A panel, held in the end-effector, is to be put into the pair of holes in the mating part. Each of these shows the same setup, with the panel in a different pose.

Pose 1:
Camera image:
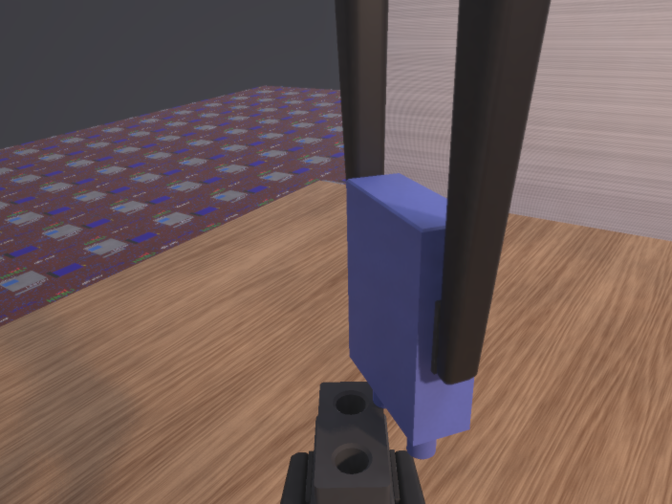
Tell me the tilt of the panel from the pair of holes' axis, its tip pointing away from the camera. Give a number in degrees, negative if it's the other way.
-3

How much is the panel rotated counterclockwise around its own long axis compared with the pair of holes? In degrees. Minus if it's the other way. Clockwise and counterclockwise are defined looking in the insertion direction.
21

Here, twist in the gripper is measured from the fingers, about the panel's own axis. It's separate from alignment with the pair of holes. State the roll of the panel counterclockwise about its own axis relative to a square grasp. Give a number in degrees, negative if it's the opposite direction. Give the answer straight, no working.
0

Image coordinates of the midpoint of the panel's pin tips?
(402,425)

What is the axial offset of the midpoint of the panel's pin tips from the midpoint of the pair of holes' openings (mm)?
1.0

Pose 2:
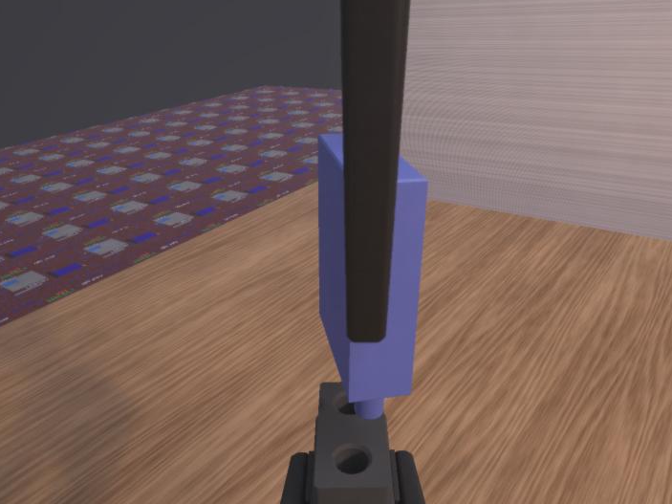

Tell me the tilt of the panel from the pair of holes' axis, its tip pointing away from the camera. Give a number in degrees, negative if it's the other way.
-1

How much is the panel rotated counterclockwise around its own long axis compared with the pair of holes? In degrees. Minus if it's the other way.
12

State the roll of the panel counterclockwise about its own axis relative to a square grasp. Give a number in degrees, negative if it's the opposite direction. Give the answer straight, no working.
12

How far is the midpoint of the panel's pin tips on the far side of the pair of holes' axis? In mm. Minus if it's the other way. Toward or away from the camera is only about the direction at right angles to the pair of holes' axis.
4.5

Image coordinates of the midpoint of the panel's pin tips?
(359,385)

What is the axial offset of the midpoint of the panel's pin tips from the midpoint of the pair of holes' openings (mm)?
8.7

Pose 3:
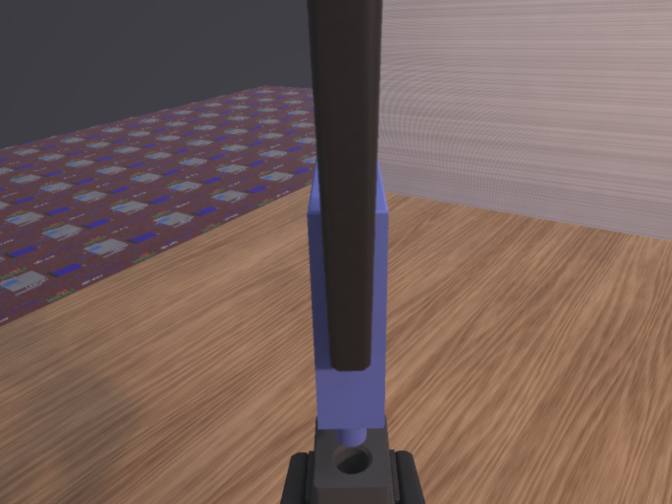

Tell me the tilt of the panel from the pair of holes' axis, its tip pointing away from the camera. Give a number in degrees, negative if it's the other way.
0

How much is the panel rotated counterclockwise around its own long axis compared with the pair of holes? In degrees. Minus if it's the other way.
0

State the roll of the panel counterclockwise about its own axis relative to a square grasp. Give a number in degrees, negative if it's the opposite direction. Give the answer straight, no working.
0

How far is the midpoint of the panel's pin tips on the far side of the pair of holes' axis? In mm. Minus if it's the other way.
0.0

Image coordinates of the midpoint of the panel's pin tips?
(350,408)

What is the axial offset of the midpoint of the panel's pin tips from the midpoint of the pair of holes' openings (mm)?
5.9

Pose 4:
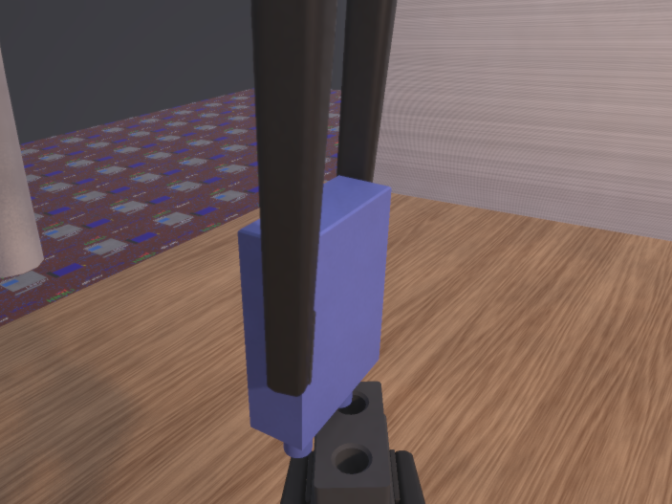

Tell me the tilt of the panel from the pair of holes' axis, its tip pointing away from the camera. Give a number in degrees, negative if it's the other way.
1

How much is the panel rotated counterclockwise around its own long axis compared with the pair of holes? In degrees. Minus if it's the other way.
-29

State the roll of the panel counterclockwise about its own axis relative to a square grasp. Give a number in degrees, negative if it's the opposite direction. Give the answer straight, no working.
-16

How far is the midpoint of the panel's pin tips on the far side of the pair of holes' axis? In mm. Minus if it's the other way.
1.6

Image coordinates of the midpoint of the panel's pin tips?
(319,423)

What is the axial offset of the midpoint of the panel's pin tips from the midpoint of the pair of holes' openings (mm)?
0.4

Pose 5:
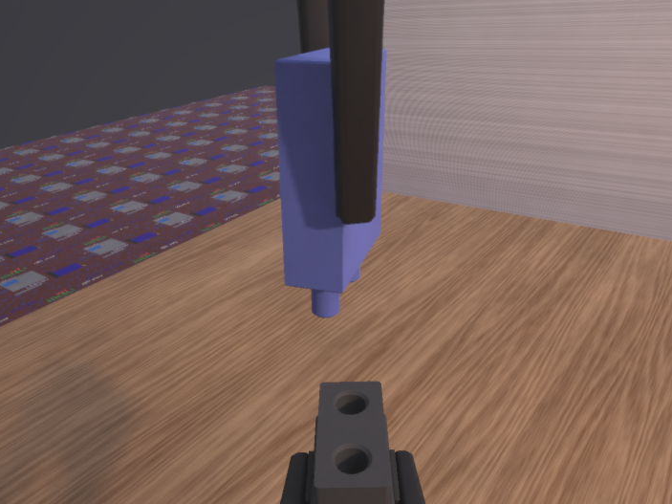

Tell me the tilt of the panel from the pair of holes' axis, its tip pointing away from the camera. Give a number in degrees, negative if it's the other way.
-2

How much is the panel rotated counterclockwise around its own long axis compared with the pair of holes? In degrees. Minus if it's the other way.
-16

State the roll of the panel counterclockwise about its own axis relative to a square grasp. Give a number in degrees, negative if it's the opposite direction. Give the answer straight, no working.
-27

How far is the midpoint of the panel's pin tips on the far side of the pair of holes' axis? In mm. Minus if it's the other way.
19.1

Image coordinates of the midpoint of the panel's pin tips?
(337,294)

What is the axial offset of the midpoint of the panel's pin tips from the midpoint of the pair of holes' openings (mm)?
24.7

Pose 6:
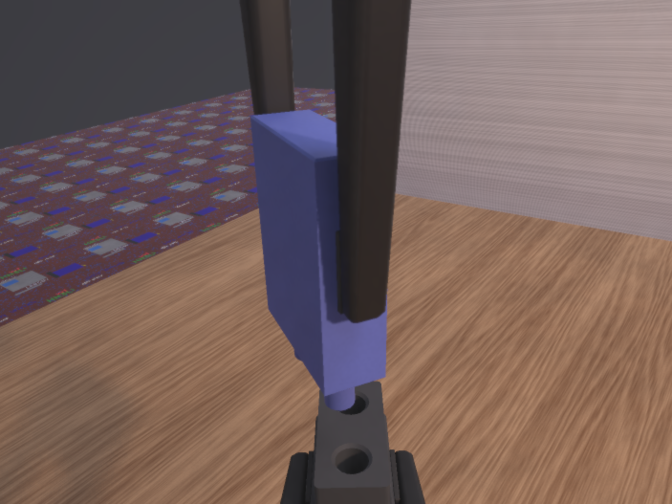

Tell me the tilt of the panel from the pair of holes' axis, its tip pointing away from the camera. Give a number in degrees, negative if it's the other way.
0

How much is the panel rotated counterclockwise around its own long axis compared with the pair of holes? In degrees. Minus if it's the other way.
24

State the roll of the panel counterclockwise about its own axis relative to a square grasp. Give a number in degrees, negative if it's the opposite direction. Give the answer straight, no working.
0

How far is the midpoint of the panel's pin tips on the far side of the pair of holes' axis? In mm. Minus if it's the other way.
0.8

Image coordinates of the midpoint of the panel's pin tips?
(323,377)

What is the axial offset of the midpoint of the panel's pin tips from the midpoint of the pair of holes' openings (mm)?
14.3

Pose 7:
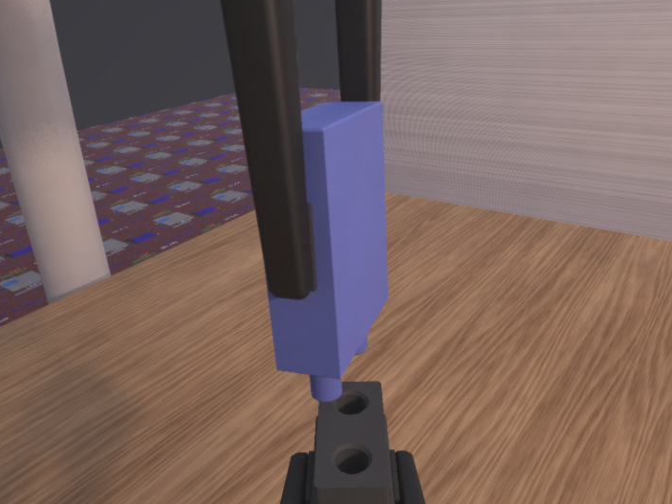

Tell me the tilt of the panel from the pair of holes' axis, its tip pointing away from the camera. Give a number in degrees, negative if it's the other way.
-5

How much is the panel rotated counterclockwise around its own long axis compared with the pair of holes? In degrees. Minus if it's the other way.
-19

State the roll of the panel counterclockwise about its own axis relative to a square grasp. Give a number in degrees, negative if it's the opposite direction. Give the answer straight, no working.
0

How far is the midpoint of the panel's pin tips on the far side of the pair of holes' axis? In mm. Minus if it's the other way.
0.0

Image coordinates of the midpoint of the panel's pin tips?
(341,370)

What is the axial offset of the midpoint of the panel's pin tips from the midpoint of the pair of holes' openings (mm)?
16.6
